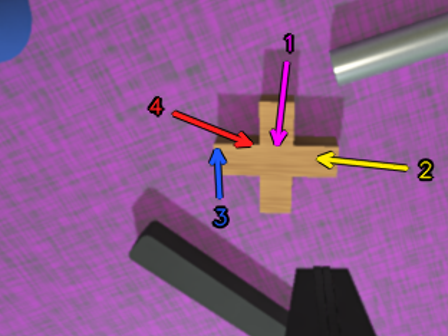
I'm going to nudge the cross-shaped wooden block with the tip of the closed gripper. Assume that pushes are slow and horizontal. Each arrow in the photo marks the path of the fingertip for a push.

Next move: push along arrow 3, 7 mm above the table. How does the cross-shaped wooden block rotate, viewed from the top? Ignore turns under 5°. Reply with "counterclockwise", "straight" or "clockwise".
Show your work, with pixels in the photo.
The push goes from (219, 196) to (217, 151).
In the photo, it goes mostly up.
The center of mass is at (276, 155).
The push's line passes left of the center of mass.
Pushing up, left of the center of mass, turns it clockwise.
Answer: clockwise
